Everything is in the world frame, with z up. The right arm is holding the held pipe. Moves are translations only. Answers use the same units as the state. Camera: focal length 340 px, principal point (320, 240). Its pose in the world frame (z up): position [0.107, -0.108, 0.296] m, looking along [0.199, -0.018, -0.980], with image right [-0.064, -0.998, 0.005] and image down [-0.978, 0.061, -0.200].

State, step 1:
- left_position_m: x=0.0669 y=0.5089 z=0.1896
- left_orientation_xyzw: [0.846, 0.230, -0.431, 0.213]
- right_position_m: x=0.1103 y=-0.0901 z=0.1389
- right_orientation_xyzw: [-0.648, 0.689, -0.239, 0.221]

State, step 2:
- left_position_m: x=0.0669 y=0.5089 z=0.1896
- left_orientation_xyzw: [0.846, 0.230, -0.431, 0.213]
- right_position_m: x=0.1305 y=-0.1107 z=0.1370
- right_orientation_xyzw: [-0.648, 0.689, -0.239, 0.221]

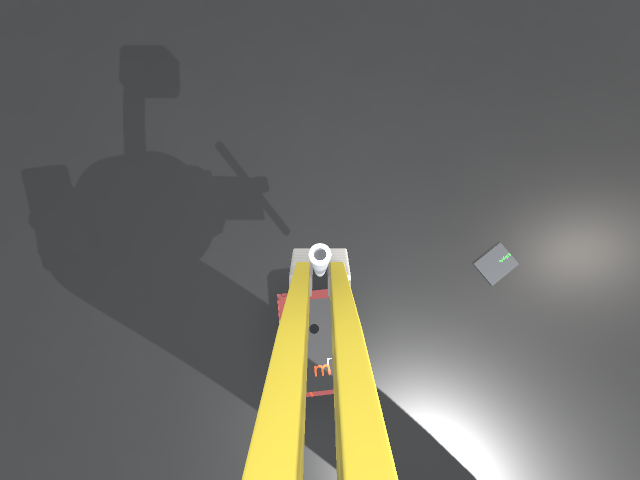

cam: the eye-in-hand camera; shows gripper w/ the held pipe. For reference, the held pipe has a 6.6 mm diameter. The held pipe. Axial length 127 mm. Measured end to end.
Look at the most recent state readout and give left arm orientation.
[0.846, 0.230, -0.431, 0.213]
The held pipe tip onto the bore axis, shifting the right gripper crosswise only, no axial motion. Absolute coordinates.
x=0.0928 y=-0.1043 z=0.1370
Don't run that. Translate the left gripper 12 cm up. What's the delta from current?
x=0.0000 y=0.0000 z=0.1200
